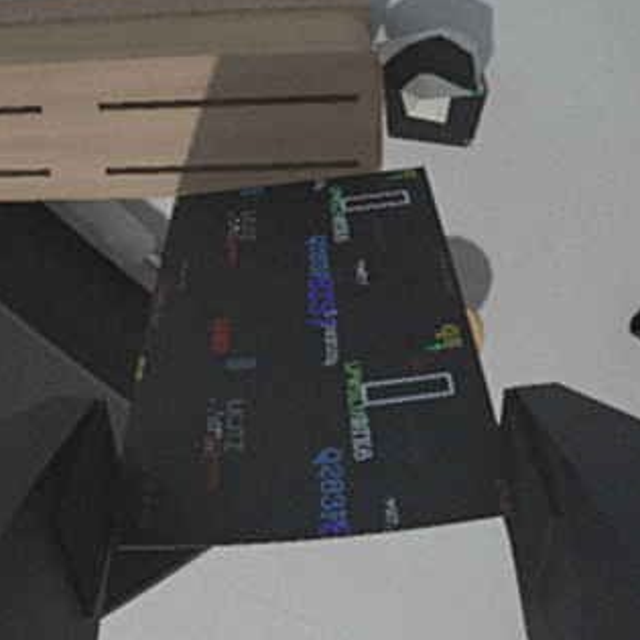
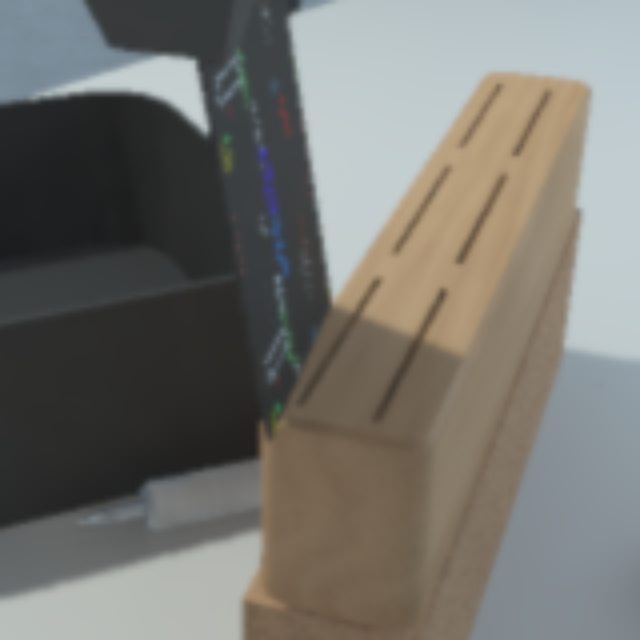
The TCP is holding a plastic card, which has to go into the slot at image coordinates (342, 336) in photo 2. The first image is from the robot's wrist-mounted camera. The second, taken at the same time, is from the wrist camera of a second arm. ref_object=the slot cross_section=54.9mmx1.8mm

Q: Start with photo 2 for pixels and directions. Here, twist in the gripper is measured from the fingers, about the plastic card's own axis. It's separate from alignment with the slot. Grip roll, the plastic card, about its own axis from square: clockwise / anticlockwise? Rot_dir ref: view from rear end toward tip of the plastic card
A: Anticlockwise
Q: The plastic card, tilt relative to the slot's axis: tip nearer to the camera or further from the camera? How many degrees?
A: 3° nearer
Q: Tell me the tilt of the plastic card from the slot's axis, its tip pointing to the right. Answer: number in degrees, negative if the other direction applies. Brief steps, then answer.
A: Tip at (302, 366)
50 mm back along its center line: (261, 119)
If it were straight, that would be at (310, 120)
The difference has a component of 50.0 px to the left
At about 5.71 px/mm, that's 50.0 / 5.71 = 8.8 mm
Its rear end leans asin(8.8 / 50) = 10° that way, so its tip points to the right
Answer: 10
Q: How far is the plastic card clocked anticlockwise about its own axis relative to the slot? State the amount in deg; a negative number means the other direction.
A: 6
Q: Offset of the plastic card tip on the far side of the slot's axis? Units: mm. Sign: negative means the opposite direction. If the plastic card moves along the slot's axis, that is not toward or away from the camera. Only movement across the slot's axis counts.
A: -12.9
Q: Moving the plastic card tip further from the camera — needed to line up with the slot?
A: Yes
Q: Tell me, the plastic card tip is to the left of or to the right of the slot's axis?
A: Left
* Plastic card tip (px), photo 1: (298, 182)
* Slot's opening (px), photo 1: (230, 168)
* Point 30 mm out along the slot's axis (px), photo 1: (216, 227)
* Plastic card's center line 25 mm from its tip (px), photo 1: (300, 253)
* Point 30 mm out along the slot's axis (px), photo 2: (348, 199)
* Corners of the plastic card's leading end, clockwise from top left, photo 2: (327, 306), (331, 306), (273, 437), (268, 437)
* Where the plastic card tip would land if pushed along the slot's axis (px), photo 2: (302, 368)
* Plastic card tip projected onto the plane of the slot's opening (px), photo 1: (298, 181)
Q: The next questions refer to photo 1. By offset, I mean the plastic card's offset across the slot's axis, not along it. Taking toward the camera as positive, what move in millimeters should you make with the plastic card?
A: 1.2 mm
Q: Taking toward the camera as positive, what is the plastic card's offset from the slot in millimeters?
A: -1.2 mm
